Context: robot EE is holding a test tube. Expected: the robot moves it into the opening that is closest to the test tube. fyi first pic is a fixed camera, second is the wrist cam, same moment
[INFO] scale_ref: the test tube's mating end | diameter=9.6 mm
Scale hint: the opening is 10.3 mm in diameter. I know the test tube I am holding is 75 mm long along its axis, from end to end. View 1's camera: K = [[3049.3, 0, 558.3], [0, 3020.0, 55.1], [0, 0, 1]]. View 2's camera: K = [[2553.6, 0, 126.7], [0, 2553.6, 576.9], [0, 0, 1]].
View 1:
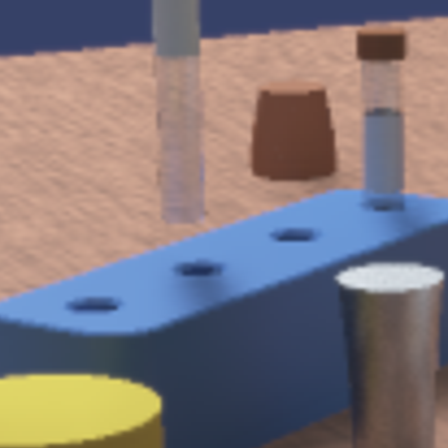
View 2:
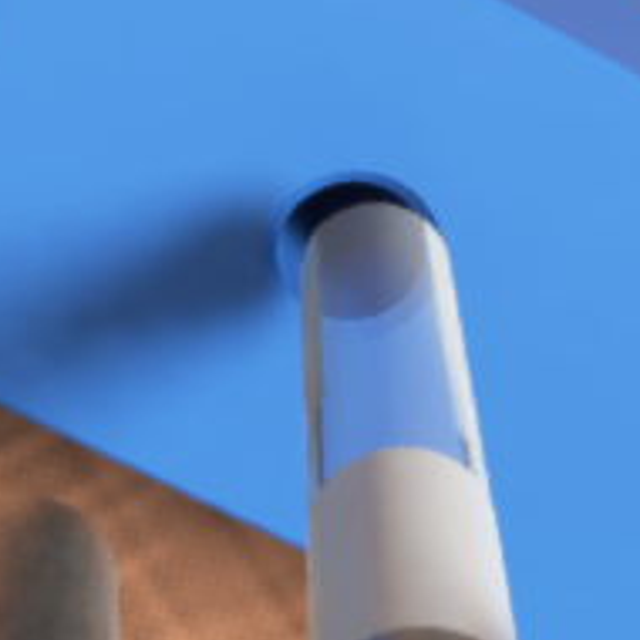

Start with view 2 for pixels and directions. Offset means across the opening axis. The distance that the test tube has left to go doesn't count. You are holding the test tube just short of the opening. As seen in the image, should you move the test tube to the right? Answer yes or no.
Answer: No

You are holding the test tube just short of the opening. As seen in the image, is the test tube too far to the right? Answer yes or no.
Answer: Yes

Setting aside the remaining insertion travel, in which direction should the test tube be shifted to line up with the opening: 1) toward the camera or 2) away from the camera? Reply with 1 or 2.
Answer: 2

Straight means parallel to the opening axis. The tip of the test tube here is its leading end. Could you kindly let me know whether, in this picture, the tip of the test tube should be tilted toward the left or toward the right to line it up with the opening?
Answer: The tip should be tilted toward the left.

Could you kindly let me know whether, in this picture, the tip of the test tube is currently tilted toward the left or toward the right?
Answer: The tip is tilted toward the right.

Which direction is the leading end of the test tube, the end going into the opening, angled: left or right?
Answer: right
